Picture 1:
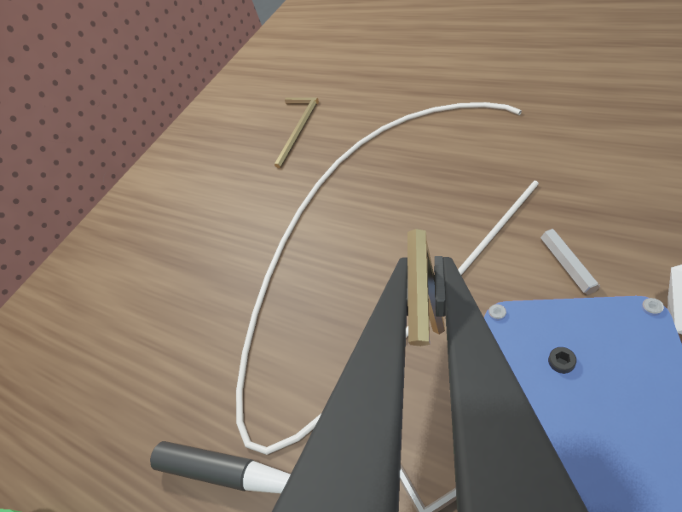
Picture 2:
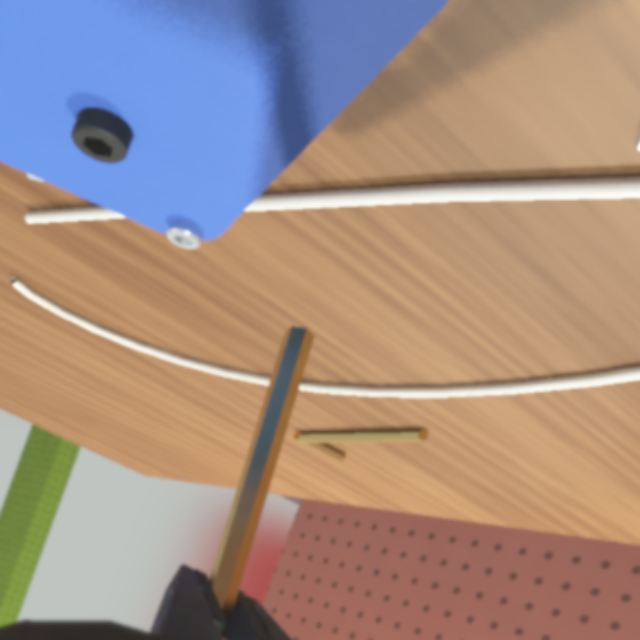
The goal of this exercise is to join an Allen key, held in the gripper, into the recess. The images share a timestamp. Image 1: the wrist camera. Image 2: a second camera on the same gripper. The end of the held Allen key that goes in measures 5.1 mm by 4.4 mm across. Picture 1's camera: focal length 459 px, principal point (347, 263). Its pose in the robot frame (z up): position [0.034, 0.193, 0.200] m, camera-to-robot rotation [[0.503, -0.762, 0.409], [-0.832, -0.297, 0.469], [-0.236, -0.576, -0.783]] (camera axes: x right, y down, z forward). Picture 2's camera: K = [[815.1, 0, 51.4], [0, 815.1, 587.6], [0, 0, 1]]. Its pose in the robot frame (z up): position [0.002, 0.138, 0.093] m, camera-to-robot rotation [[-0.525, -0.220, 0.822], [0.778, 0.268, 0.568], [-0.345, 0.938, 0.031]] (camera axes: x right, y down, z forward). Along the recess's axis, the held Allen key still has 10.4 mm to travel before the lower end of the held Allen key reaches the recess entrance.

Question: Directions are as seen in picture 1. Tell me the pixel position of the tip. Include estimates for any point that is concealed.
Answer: (438, 328)
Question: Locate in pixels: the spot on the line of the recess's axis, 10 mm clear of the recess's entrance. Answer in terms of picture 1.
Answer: (566, 345)
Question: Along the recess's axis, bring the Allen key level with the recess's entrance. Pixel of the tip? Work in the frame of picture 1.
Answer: (441, 340)
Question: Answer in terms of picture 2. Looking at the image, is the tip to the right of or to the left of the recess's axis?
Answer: Right
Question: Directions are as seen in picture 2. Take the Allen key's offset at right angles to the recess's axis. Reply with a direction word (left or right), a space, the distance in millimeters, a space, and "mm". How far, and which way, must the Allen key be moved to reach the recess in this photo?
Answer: left 40.9 mm
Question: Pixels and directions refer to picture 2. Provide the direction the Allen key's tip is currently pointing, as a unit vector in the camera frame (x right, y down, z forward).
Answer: [0.31, -0.94, 0.15]
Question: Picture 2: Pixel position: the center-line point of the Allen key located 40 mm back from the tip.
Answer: (234, 550)
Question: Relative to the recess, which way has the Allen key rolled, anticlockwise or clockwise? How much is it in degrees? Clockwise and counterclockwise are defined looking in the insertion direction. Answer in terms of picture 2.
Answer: 0.0°
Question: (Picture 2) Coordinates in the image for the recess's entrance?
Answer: (98, 147)
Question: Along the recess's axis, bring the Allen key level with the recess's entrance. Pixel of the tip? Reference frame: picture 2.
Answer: (321, 274)
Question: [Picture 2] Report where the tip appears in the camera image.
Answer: (300, 332)
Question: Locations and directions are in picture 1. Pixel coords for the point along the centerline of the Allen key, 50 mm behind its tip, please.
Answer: (425, 276)
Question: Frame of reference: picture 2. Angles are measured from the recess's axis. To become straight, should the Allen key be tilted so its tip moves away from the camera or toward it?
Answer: It should be tilted so its tip moves toward the camera.
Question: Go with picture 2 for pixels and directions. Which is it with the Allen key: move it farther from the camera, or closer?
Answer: Move it closer to the camera, 15.7 mm.
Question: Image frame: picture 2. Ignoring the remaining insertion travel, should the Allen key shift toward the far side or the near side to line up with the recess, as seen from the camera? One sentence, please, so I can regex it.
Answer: It should shift toward the near side.
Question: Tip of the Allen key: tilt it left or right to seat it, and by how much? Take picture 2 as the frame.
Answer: Right by 1.9°
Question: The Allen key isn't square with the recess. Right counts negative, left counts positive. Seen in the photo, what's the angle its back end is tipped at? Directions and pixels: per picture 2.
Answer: -1.9°
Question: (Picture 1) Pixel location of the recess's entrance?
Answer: (562, 357)
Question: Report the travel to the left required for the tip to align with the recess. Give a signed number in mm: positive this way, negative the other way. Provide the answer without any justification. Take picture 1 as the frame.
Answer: -43.7
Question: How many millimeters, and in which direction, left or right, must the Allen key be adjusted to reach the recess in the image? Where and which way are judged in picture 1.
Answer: 43.7 mm, right
